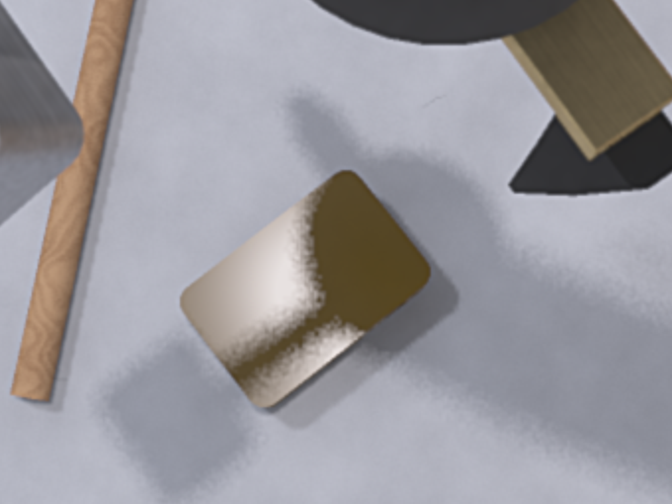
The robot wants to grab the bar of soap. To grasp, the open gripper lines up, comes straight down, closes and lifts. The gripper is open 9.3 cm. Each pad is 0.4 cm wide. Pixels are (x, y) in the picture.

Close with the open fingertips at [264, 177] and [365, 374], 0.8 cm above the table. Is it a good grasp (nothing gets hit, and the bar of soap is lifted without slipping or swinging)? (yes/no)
yes
